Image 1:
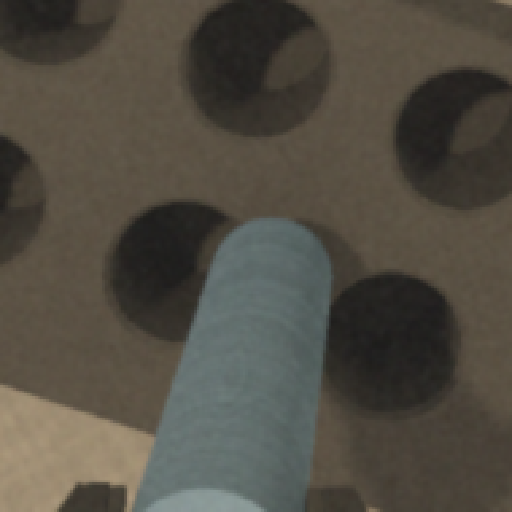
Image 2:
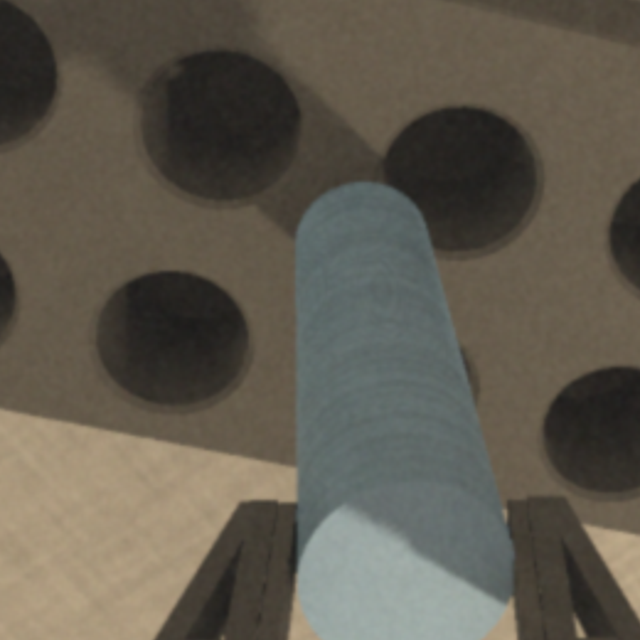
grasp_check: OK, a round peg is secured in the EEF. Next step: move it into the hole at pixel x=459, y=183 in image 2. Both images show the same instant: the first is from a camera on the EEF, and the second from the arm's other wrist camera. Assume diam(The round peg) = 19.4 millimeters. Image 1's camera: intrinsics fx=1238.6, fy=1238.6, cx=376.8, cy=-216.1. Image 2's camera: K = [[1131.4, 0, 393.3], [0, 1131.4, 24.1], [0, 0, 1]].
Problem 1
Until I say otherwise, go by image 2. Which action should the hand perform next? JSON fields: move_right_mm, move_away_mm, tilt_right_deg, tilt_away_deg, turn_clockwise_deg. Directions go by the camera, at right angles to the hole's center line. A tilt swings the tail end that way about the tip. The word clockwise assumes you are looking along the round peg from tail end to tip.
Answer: {"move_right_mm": 15.5, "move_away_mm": -3.7, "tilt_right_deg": -3, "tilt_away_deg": 1, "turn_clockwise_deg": 0}
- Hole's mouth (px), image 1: [182, 275]
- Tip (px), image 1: [271, 276]
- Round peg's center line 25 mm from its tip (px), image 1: [253, 359]
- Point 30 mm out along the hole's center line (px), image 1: [157, 368]
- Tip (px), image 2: [362, 244]
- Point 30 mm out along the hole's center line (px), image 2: [480, 278]
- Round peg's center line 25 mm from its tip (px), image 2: [373, 330]
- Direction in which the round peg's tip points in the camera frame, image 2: [-0.09, -0.25, 0.97]
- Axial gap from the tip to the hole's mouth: 9.3 mm
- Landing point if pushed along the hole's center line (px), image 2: [361, 216]
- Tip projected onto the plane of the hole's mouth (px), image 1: [274, 251]
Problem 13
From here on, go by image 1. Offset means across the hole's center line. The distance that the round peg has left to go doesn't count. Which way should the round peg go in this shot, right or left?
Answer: It should go left.
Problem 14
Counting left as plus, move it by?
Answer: 14.5 mm
